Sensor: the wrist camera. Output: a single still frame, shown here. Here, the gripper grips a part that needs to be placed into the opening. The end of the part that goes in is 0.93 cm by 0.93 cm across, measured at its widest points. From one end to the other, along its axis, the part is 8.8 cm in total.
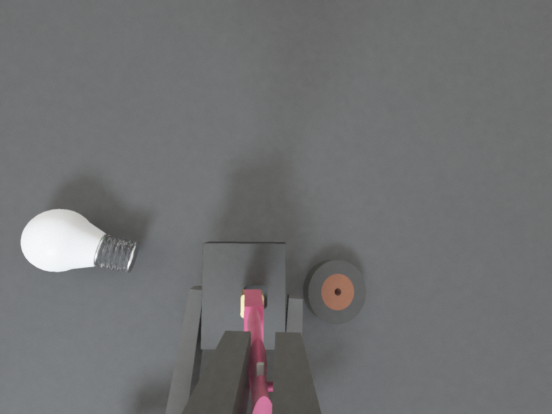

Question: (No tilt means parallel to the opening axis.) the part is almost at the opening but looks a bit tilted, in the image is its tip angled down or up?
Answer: its tip is angled up.

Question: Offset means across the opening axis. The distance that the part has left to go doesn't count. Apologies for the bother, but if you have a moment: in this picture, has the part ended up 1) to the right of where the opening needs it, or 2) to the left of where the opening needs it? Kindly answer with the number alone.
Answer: 2

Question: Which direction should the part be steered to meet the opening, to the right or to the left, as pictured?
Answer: It should be steered to the right.

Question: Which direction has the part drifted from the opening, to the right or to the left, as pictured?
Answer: It has drifted to the left.

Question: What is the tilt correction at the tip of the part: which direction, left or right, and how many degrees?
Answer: Right, 5°

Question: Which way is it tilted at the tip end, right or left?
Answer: left

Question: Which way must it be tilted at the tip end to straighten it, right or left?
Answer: right
